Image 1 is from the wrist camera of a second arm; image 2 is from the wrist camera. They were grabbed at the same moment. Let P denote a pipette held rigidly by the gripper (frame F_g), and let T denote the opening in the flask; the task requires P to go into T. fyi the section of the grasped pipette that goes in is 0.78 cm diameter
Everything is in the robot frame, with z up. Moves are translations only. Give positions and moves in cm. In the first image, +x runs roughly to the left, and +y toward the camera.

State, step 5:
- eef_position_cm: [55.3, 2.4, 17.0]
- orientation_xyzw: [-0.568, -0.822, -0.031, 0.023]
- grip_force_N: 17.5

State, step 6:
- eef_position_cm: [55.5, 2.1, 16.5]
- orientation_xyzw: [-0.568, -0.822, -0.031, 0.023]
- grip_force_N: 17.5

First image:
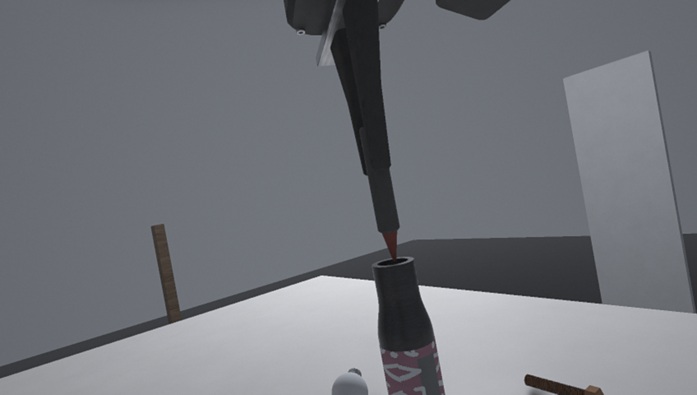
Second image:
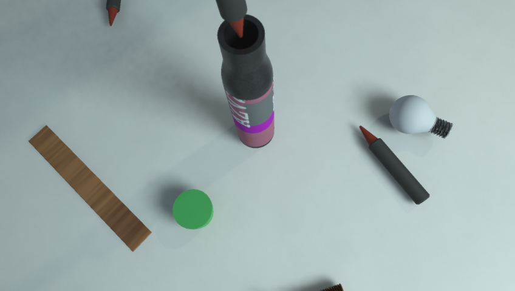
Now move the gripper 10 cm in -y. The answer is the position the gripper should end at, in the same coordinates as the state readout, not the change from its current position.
[55.5, -7.9, 16.5]
